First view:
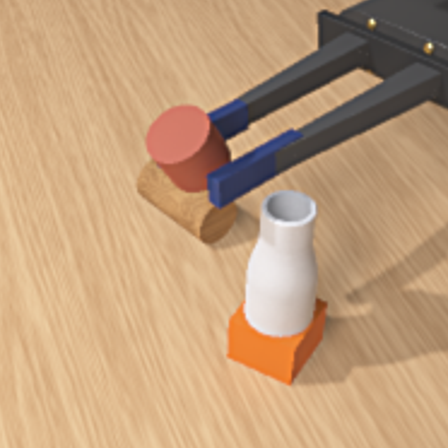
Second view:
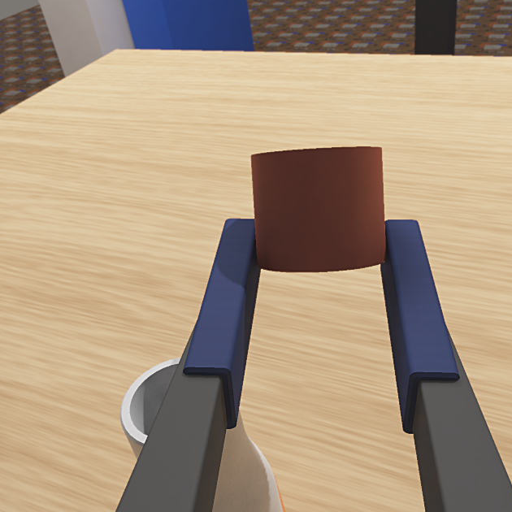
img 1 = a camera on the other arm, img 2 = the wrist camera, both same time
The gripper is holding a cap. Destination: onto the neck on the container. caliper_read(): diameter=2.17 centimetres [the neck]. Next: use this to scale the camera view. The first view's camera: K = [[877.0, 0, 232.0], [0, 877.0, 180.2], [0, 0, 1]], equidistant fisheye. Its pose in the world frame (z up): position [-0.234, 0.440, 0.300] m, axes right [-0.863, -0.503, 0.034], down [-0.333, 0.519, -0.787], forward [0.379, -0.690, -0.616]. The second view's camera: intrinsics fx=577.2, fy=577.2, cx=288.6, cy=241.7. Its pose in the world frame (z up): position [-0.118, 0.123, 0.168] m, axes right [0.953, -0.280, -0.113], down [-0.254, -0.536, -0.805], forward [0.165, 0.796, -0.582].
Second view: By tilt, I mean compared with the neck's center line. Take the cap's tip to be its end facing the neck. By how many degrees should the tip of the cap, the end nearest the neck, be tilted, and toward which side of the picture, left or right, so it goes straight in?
8° to the right
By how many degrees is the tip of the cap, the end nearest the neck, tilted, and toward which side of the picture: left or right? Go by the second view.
8° to the left
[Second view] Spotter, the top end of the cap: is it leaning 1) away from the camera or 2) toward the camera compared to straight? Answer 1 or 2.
1
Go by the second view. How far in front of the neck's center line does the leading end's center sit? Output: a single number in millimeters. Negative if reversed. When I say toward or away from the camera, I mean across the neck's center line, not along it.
-14
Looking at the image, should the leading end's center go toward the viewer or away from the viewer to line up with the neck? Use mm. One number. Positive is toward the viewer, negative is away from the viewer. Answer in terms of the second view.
14
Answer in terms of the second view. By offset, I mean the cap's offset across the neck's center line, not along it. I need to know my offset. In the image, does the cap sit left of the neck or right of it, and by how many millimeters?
Right of it, 33 mm
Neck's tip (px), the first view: (289, 207)
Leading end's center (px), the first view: (200, 164)
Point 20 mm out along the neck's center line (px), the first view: (293, 165)
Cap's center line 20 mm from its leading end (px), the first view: (179, 136)
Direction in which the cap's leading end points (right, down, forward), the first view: [0.37, 0.50, 0.79]
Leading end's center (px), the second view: (321, 262)
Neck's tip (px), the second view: (176, 398)
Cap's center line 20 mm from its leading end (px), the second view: (316, 161)
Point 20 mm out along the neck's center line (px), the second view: (149, 321)
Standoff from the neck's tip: 14 mm
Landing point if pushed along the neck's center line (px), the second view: (326, 313)
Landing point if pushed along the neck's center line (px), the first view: (200, 192)
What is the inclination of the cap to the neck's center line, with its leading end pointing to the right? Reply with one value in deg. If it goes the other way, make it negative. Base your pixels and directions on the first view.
22
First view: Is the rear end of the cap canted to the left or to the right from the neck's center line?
Left
